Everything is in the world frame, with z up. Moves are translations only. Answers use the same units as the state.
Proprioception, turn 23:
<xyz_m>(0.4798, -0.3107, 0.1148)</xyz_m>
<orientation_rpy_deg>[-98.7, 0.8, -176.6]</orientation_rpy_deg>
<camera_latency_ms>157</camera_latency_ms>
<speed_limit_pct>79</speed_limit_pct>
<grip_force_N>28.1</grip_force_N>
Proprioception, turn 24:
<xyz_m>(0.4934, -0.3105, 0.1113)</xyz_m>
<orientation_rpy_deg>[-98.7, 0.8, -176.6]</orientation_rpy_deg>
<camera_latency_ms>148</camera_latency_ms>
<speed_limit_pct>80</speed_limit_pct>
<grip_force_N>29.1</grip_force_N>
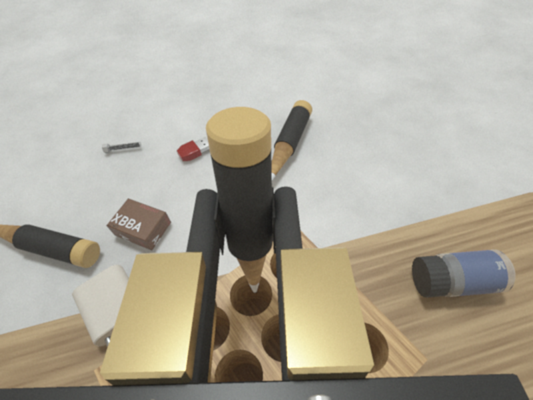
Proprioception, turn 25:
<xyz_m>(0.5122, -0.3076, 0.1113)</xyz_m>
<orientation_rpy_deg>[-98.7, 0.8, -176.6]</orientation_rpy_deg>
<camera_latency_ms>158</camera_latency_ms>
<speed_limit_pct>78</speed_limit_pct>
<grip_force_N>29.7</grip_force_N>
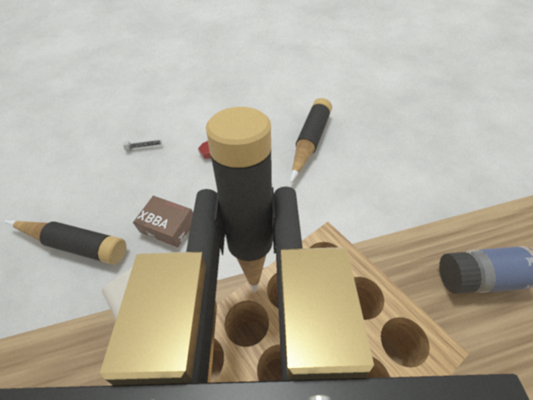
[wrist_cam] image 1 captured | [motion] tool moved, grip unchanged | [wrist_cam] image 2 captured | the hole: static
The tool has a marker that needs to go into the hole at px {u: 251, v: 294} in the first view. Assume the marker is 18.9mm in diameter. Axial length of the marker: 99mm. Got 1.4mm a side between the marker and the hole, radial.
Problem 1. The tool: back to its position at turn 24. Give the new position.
(0.4934, -0.3105, 0.1113)
